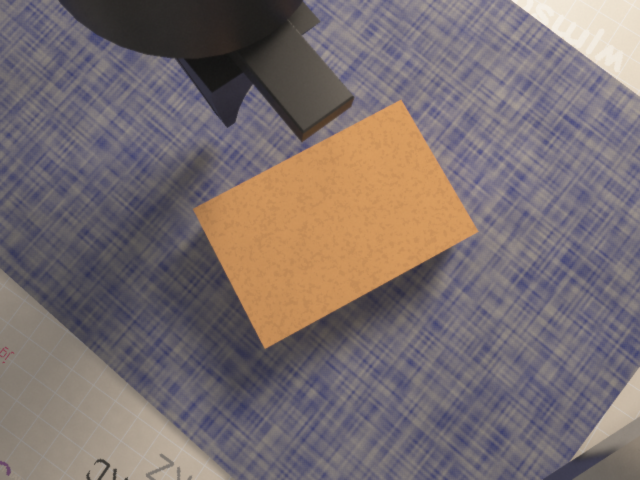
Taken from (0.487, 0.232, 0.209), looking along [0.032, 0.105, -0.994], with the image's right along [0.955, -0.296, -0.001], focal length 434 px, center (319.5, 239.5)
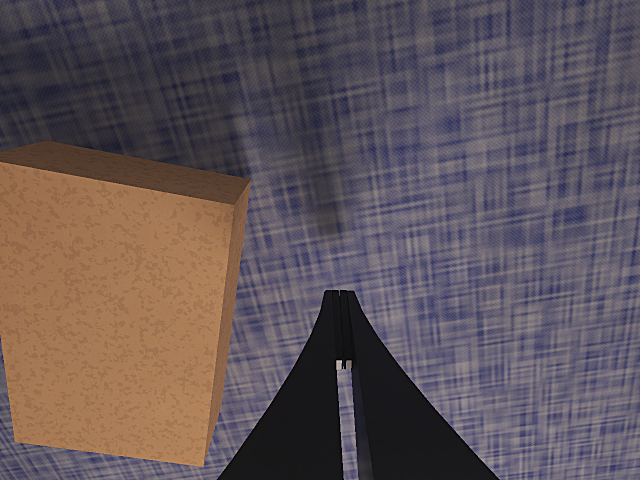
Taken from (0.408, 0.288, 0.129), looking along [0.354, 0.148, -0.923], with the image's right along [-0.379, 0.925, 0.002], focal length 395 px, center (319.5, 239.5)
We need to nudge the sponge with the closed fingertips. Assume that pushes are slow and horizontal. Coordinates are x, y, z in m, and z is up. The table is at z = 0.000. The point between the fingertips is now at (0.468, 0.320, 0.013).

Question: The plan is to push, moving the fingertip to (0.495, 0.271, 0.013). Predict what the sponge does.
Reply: It slides along with almost no turn.

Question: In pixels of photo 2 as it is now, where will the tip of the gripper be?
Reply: (175, 308)

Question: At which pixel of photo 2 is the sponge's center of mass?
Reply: (130, 313)

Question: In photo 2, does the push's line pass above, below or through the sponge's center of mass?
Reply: Through it

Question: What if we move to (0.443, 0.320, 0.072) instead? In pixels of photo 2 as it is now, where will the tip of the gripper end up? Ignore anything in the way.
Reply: (410, 347)

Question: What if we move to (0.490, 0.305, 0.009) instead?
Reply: (274, 322)
